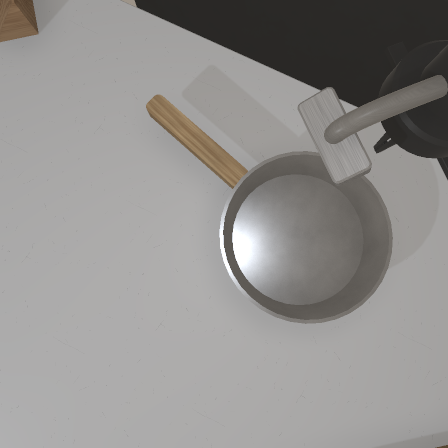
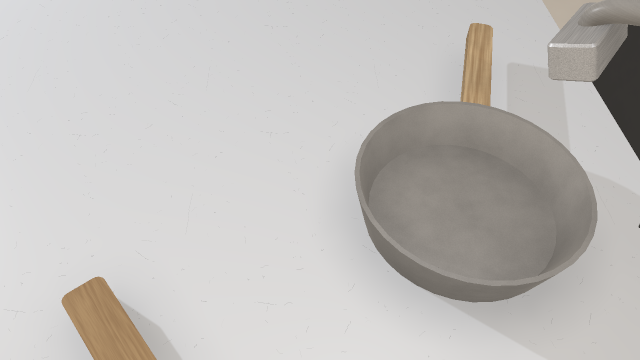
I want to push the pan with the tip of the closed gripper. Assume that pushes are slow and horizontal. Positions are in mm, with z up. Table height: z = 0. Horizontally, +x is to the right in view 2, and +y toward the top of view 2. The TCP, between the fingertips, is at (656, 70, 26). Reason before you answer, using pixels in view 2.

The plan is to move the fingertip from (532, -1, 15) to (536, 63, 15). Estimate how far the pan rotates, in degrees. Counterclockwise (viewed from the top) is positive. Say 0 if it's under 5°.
Center of mass: (464, 194)
Path: (482, 325) to (469, 239)
Looking along the push, its line passes 2 mm left of the center of mass.
That leaves almost no lever to turn it.
Answer: 0
